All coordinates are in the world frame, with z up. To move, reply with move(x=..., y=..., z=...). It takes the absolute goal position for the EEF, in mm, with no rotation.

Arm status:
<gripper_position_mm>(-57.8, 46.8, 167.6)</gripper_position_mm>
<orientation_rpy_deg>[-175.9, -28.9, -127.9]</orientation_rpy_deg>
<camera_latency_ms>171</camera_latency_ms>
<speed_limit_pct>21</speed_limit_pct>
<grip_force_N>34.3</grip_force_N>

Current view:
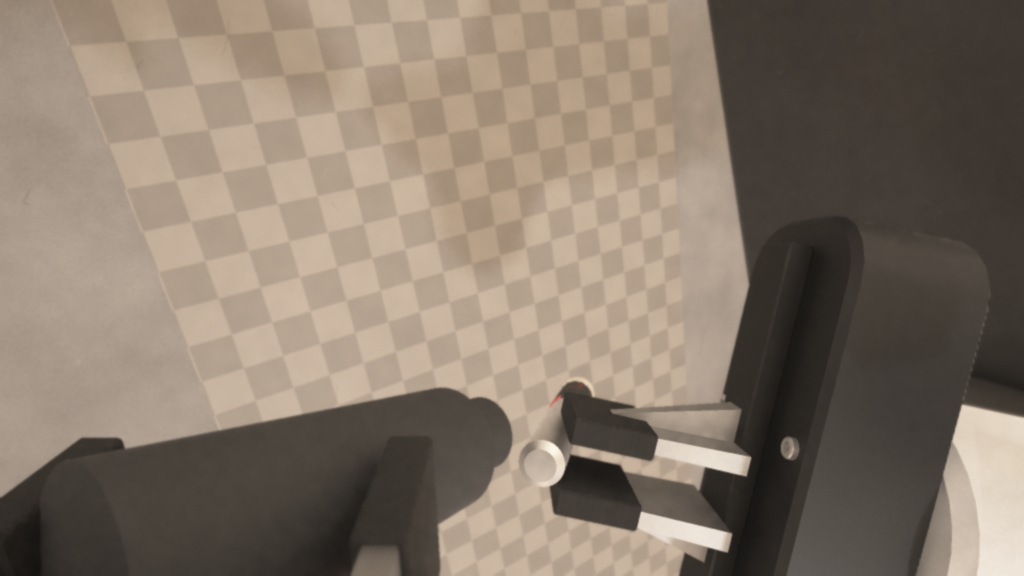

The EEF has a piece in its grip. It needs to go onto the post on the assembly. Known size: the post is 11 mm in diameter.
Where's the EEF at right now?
(-57.8, 46.8, 167.6)
